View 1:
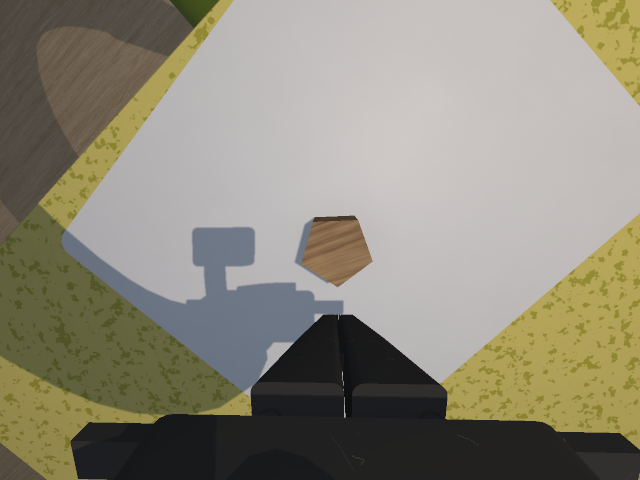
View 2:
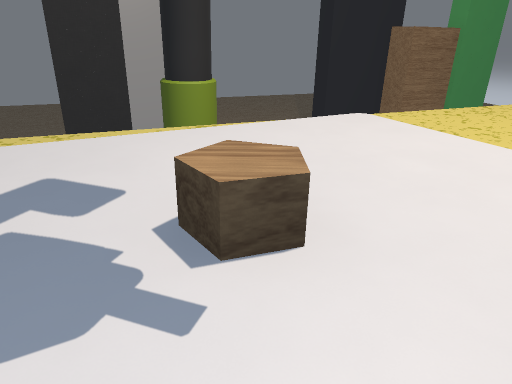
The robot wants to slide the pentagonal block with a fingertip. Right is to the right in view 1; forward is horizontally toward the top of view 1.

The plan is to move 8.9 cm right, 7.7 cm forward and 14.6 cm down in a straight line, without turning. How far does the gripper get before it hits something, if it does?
All the way
